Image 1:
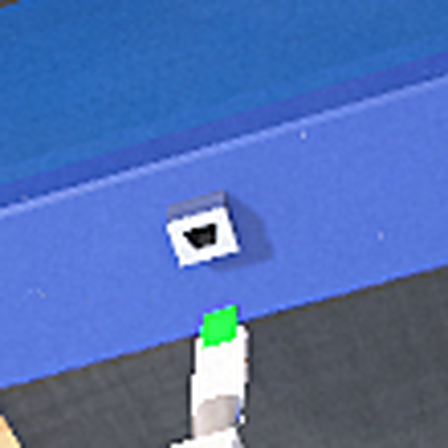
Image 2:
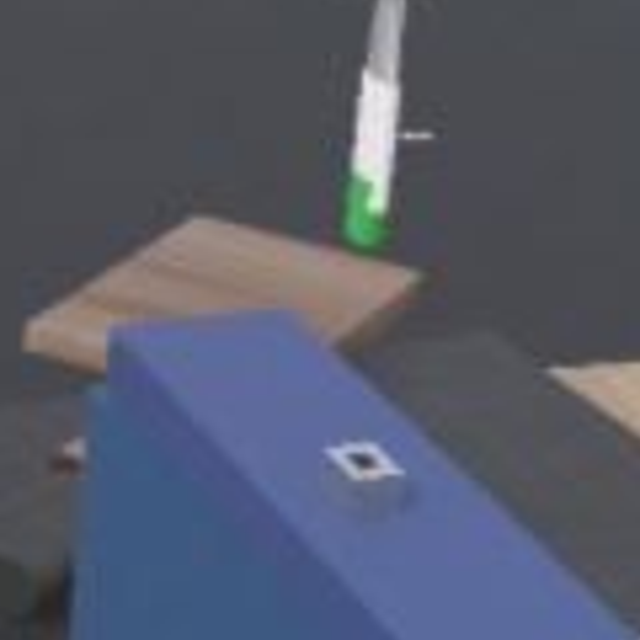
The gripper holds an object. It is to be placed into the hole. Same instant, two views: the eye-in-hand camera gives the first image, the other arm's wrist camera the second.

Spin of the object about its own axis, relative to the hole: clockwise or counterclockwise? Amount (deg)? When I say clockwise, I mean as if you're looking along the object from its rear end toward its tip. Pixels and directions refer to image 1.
Unclear from this view: somewhere between 20 deg clockwise and 12 deg counterclockwise. A closer look or another angle would help.
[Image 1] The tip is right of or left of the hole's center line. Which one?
Right
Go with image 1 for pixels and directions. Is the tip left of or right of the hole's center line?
Right
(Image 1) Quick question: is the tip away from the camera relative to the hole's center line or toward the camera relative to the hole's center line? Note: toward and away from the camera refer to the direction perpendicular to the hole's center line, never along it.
Toward
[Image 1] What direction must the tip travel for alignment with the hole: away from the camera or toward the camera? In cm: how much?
Away, 0.23 cm
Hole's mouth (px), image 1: (202, 237)
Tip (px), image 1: (223, 319)
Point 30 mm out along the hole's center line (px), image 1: (199, 355)
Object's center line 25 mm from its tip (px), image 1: (215, 436)
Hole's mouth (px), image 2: (363, 461)
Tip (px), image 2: (364, 238)
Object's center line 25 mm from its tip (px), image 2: (388, 23)
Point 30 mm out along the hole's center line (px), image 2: (393, 213)
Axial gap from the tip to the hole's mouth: 2.58 cm
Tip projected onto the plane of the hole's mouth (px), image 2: (340, 449)
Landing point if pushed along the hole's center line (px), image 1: (224, 221)
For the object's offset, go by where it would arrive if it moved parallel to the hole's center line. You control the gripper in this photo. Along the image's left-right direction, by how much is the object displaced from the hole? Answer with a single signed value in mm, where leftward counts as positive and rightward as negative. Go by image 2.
+2.8 mm
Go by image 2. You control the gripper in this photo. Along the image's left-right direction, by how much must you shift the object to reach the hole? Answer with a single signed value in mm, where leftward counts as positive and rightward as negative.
-2.8 mm
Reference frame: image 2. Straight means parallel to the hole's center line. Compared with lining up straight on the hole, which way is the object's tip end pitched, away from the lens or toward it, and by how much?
Away from the lens, 2°
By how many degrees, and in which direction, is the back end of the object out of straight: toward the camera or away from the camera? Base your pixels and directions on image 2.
2°, toward the camera
